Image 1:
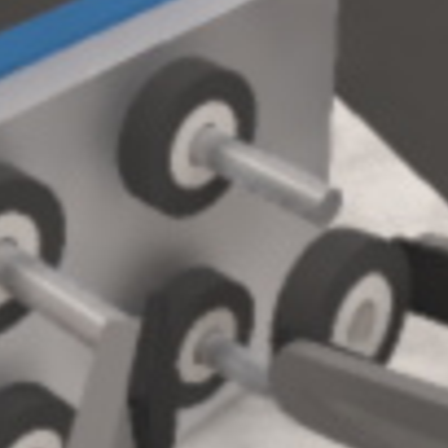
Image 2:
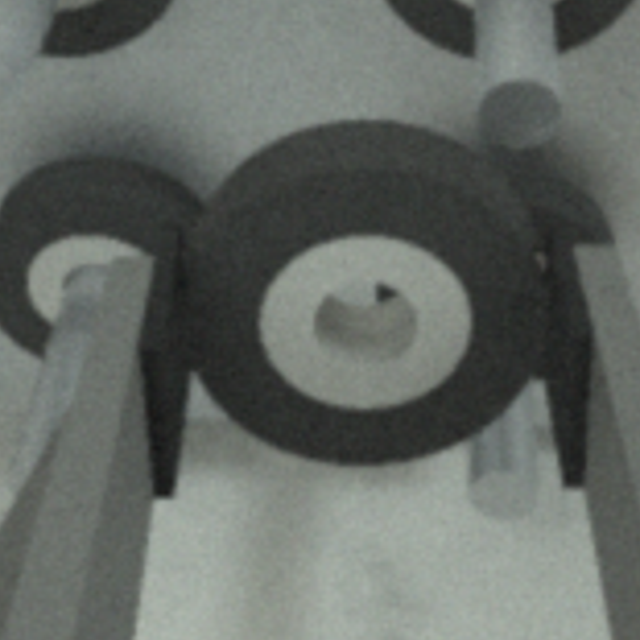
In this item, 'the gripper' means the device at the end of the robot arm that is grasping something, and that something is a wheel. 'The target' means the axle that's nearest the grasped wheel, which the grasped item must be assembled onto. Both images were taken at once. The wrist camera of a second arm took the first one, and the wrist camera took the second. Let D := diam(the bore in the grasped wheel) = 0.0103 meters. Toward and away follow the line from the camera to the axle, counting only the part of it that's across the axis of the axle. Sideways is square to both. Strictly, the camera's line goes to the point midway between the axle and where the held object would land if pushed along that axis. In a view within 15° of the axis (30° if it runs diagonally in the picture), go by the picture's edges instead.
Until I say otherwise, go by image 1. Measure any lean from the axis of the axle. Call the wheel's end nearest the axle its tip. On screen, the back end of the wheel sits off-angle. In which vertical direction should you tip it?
Down
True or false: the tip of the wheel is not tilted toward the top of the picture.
True
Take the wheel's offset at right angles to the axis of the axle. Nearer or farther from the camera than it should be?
nearer
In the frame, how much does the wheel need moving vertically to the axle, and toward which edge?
19.4 mm, toward the top edge
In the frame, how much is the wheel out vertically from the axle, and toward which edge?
19.4 mm, toward the bottom edge
